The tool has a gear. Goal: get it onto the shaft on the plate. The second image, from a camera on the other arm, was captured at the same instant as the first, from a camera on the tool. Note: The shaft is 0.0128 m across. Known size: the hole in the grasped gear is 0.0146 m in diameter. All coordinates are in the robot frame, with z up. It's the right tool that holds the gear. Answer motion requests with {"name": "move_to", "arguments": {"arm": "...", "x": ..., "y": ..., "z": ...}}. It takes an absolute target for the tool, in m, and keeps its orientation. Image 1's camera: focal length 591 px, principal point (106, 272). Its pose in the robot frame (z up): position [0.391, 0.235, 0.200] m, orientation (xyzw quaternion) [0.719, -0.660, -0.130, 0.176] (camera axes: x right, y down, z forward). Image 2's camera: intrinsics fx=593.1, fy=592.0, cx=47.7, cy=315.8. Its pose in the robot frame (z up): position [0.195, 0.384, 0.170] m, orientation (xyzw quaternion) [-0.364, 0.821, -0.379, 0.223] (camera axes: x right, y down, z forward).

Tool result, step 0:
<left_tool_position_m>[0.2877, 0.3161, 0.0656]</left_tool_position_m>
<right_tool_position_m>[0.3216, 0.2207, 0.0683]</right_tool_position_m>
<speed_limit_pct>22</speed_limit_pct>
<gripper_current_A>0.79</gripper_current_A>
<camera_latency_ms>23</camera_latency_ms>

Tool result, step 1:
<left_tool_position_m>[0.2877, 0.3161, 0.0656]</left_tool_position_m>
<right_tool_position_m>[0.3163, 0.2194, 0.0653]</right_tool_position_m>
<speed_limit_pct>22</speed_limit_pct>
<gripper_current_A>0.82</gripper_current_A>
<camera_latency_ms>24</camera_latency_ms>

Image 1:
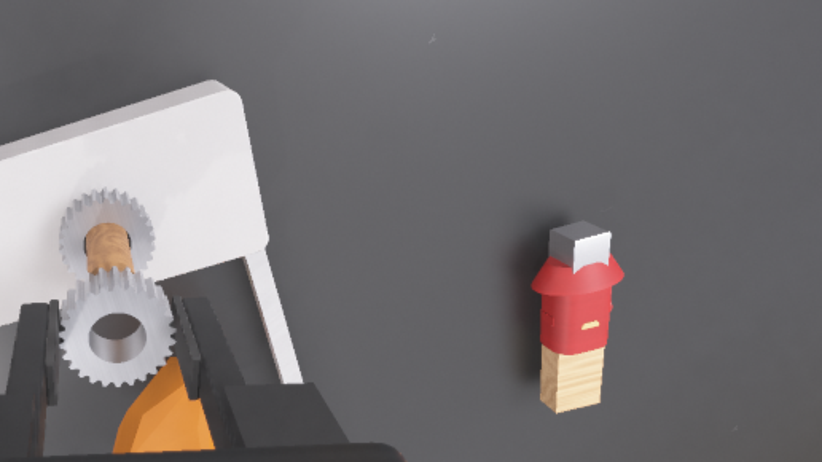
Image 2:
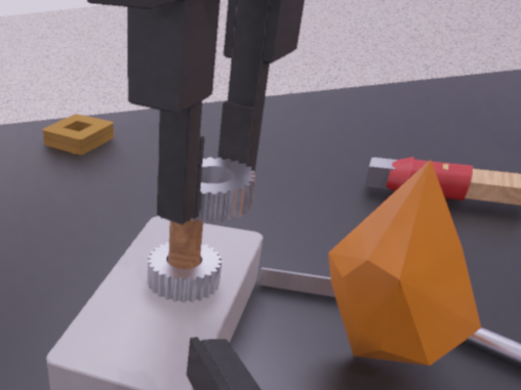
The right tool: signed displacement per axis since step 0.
[-0.0053, -0.0013, -0.0030]
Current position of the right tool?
[0.3163, 0.2194, 0.0653]
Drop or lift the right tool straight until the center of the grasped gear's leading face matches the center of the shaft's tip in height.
{"name": "move_to", "arguments": {"arm": "right", "x": 0.3163, "y": 0.2194, "z": 0.0640}}
